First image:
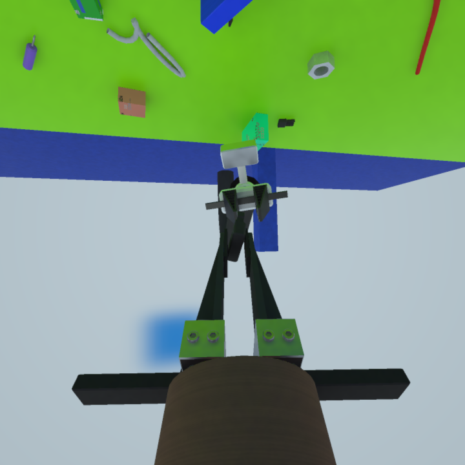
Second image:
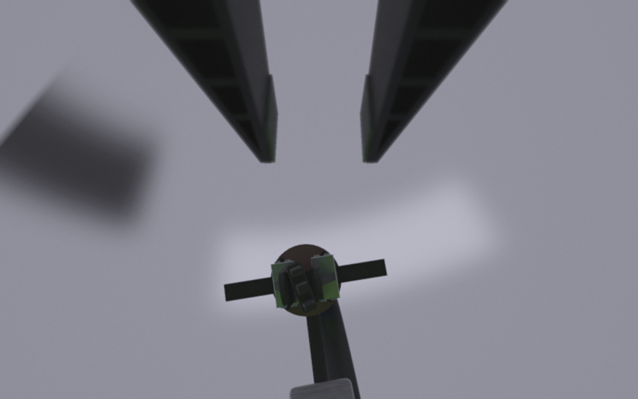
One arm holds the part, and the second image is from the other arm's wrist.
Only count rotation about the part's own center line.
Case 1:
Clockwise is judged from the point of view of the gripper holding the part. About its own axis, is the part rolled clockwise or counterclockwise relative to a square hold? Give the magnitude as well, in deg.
clockwise, 13°
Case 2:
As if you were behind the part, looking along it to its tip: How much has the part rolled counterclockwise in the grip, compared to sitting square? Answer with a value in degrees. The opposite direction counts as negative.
-13
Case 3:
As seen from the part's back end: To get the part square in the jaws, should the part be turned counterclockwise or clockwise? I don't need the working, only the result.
counterclockwise
